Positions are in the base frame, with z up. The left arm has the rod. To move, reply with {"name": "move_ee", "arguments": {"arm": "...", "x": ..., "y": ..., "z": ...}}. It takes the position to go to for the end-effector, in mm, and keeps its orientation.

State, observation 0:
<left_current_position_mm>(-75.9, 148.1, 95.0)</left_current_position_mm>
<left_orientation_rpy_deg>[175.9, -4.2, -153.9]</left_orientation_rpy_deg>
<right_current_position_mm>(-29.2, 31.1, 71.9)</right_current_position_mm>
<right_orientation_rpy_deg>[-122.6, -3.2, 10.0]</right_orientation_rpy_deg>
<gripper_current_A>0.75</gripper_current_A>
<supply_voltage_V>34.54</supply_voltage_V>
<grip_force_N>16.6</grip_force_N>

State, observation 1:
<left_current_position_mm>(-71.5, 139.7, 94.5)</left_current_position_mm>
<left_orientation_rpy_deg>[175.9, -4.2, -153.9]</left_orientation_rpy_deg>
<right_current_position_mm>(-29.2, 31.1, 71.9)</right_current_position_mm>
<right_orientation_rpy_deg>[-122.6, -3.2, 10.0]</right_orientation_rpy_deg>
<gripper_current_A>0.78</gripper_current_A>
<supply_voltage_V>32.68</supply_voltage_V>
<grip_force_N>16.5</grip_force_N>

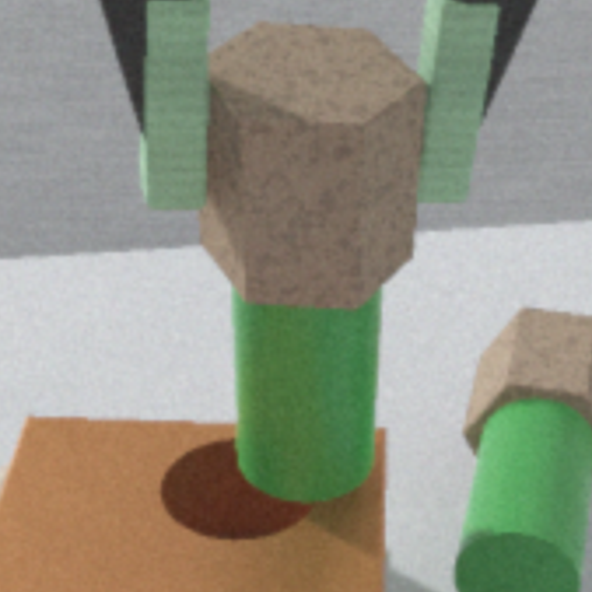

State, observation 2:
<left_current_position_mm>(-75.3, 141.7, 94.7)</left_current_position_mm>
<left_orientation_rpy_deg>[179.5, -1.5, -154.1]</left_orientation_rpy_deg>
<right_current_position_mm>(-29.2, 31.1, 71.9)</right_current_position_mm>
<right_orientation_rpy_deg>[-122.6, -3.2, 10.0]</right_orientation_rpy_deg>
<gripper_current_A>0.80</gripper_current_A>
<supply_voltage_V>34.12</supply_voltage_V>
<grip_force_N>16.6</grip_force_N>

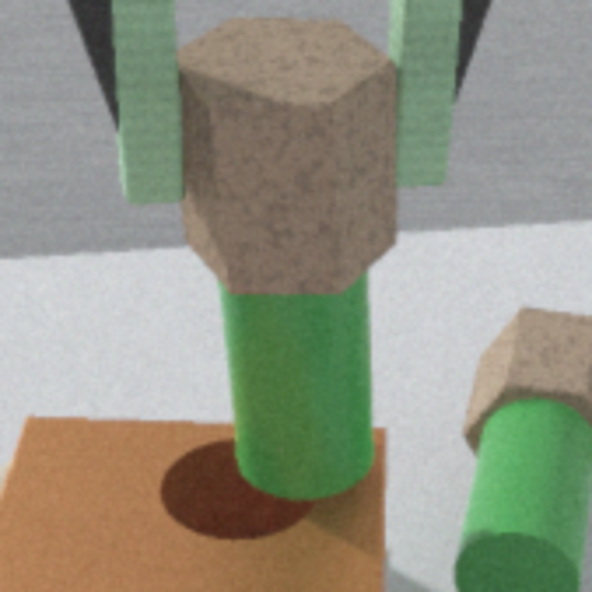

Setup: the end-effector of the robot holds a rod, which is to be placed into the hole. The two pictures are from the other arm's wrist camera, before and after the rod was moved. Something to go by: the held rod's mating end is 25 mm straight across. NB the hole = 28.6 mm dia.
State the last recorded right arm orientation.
[-122.6, -3.2, 10.0]
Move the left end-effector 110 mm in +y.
{"name": "move_ee", "arguments": {"arm": "left", "x": -75.3, "y": 251.7, "z": 94.7}}
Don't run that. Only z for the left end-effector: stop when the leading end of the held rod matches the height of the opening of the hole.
{"name": "move_ee", "arguments": {"arm": "left", "x": -75.3, "y": 141.7, "z": 93.5}}
